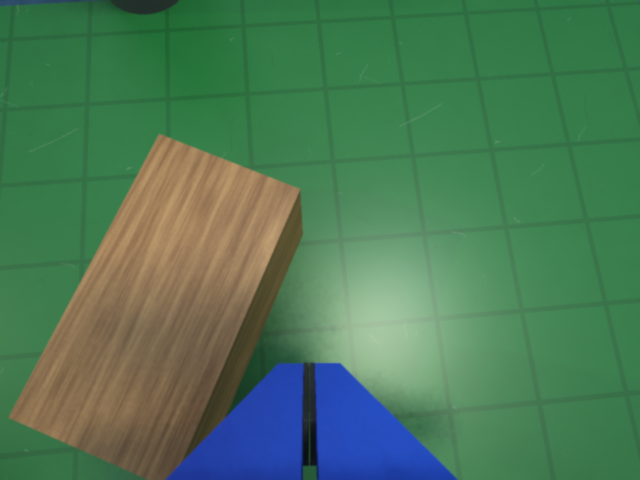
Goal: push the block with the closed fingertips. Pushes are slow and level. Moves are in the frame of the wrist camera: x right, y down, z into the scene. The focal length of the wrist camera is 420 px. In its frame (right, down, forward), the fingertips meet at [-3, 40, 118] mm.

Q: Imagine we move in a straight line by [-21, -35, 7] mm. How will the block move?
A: It slides, and turns counterclockwise by about 20° (seen from above).
